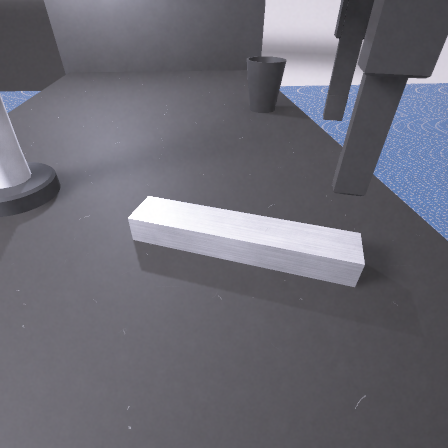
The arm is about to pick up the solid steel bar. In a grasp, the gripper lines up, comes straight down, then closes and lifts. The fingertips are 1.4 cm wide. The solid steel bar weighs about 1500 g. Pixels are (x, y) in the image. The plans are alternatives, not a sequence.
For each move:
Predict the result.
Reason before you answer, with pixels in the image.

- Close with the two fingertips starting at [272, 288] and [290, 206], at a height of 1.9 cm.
Way in: clear.
The fingers overlap it by 0.7 cm from their tips.
Width at the pads: 3.8 cm
Once gripped, the pads press on it head-on.
Weight: about 1500 g
Center of mass: [240, 236], 3.7 cm horizontally from the middle of where it's gripped
That's more twist than the pads can resist.
Answer: It swings in the fingers, since they grip too far from its center of mass.

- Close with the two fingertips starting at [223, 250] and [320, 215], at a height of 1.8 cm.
Way in: clear.
The fingers overlap it by 0.8 cm from their tips.
They meet a corner or a slope.
That's too steep for friction to hold.
Answer: It slips out of the fingers as they lift.

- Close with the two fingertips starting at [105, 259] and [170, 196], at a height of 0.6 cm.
Way in: clear.
The fingers overlap it by 2.0 cm from their tips.
Width at the pads: 3.8 cm
Once gripped, the pads press on it head-on.
Weight: about 1500 g
Center of mass: [240, 236], 9.7 cm horizontally from the middle of where it's gripped
That's more twist than the pads can resist.
Answer: It swings in the fingers, since they grip too far from its center of mass.

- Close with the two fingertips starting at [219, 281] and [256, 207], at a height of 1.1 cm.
Way in: clear.
The fingers overlap it by 1.5 cm from their tips.
Width at the pads: 3.8 cm
Once gripped, the pads press on it about 5° from head-on.
Weight: about 1500 g
Center of mass: [240, 236], 0.1 cm horizontally from the middle of where it's gripped
The pads can hold that.
Answer: It's held firmly, and lifts cleanly.
